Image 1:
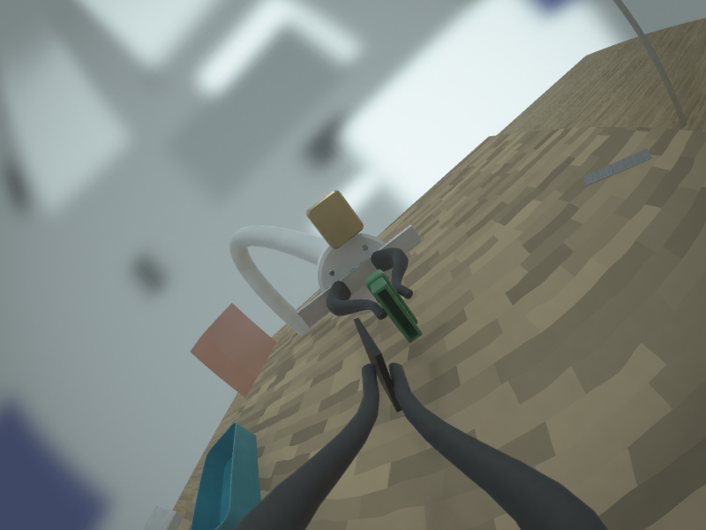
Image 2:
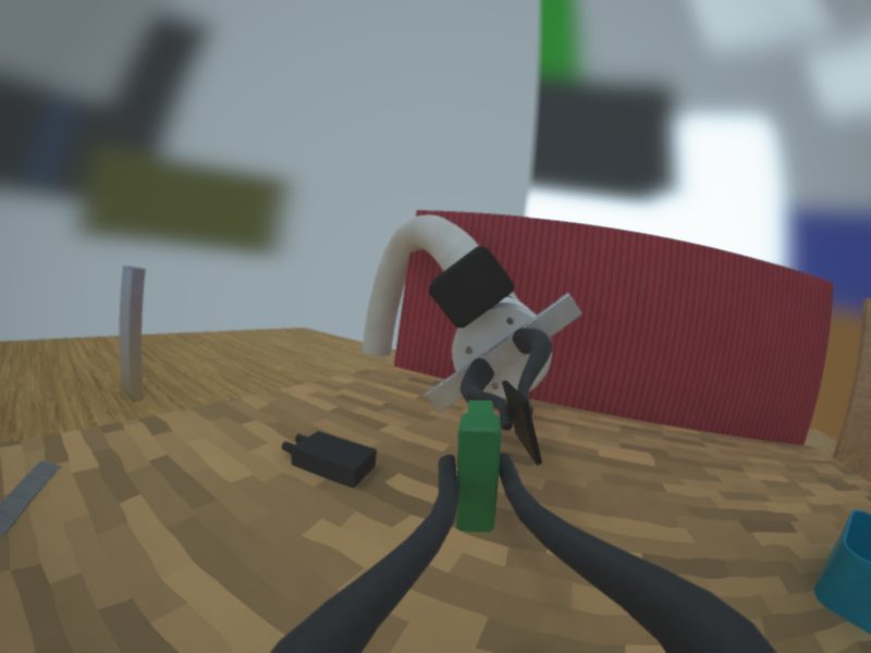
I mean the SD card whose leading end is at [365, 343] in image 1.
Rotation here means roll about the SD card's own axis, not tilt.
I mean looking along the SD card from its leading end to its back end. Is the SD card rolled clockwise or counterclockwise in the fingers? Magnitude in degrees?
clockwise, 20°

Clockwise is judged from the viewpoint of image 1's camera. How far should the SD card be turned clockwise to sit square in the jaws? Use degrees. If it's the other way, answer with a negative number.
20

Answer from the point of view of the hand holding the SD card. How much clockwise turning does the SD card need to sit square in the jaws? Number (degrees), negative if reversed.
20
